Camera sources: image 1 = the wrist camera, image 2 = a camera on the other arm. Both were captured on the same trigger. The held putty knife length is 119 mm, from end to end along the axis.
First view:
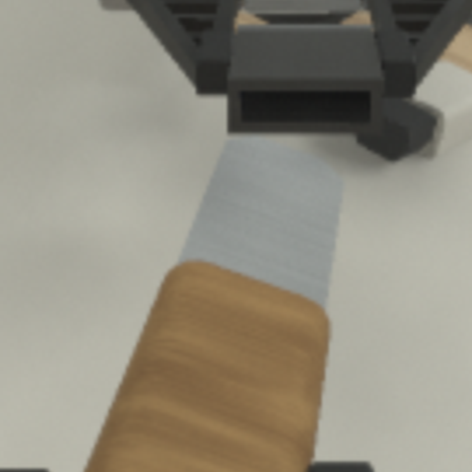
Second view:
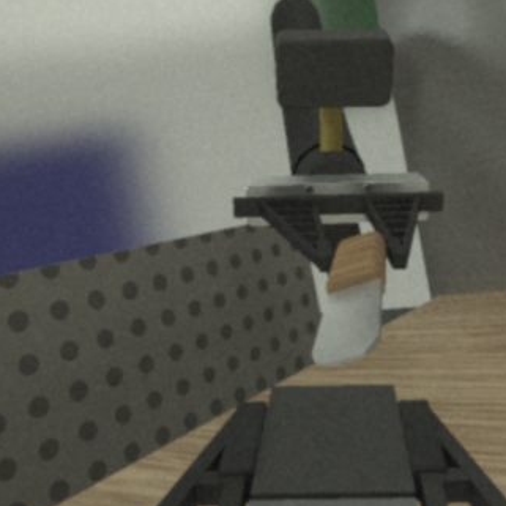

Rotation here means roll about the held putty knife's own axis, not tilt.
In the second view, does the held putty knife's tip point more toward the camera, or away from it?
Toward
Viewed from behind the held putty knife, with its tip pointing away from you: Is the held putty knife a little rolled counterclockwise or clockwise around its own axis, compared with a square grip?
Clockwise
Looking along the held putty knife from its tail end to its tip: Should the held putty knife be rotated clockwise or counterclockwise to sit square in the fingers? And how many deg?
Counterclockwise, 18°
